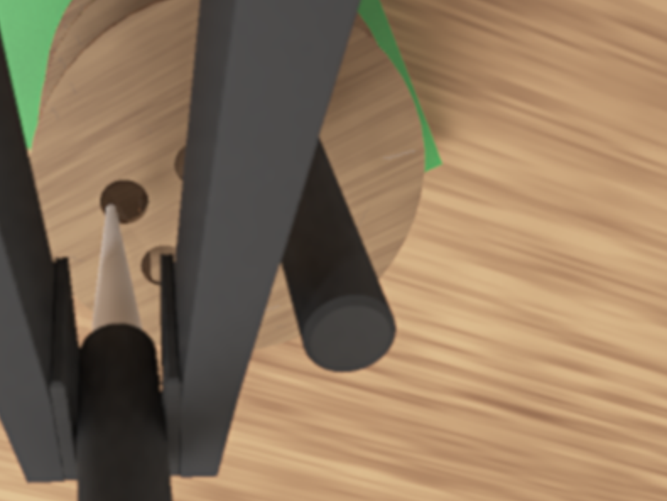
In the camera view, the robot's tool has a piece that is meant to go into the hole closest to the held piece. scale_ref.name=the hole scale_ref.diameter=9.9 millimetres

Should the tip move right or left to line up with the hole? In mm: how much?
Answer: Right, 2.6 mm

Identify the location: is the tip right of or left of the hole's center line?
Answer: Left

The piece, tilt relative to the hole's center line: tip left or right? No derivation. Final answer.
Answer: Left

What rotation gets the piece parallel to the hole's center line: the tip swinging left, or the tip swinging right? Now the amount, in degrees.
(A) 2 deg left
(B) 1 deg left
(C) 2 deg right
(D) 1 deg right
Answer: C

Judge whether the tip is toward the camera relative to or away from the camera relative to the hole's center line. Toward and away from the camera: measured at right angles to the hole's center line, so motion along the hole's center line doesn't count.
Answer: Away
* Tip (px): [111, 209]
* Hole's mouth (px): [124, 202]
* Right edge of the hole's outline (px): [149, 202]
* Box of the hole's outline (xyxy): [99, 179, 148, 224]
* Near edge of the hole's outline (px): [124, 179]
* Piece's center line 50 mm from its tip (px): [117, 350]
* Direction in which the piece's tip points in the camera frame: [-0.07, -0.58, 0.81]
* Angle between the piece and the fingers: 73 deg

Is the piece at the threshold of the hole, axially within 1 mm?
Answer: Yes
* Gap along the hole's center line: 0.2 mm
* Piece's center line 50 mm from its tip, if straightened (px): [108, 354]
